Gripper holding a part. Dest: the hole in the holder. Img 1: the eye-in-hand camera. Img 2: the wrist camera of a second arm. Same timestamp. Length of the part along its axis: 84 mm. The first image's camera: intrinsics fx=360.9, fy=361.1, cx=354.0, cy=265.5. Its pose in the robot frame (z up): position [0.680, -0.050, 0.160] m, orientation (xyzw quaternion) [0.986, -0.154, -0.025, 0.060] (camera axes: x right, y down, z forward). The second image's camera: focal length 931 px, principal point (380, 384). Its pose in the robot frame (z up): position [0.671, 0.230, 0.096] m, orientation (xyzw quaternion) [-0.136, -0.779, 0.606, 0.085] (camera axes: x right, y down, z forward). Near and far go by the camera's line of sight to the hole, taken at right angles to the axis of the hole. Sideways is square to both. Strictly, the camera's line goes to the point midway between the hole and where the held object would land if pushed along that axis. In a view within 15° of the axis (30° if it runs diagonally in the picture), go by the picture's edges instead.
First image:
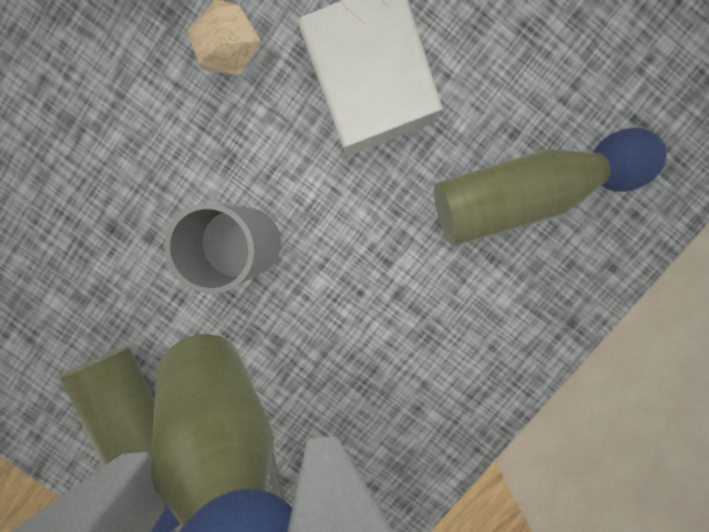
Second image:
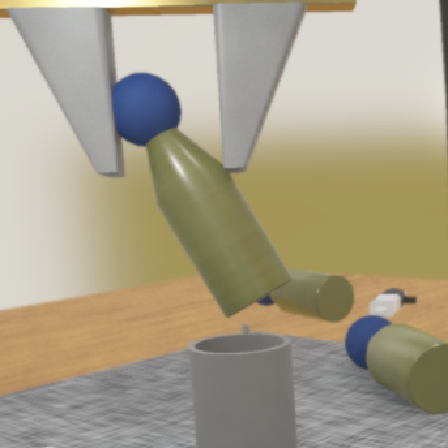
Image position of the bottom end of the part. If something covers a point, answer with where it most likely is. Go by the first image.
(201, 371)
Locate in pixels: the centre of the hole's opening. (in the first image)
(209, 249)
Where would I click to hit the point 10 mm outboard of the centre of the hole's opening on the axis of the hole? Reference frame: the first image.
(195, 251)
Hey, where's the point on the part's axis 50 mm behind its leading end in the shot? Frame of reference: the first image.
(220, 476)
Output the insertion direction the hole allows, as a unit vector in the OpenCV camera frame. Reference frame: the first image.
[0.03, -0.13, 0.99]
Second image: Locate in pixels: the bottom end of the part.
(260, 299)
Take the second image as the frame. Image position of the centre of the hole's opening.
(239, 343)
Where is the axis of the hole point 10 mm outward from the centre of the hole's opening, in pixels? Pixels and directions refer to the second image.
(237, 310)
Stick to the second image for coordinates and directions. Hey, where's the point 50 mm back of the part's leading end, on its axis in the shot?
(181, 169)
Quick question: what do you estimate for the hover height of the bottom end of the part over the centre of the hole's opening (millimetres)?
6.7 mm
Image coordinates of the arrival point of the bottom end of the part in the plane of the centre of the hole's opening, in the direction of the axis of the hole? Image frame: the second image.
(261, 318)
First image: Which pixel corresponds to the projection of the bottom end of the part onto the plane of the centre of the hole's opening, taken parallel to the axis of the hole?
(209, 363)
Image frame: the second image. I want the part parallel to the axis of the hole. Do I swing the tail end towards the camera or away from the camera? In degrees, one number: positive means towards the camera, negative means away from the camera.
+10
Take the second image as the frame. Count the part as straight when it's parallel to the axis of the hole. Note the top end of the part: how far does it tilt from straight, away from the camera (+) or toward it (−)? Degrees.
10°
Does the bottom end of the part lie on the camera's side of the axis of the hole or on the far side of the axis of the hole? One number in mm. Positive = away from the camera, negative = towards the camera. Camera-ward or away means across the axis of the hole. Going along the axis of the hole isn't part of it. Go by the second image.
+39.8
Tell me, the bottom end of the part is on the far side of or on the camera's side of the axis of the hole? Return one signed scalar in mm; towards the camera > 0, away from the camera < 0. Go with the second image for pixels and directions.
-39.8
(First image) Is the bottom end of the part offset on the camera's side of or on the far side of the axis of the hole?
far side
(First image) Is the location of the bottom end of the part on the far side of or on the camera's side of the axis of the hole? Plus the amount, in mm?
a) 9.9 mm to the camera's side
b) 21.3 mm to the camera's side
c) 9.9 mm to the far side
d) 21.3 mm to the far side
d
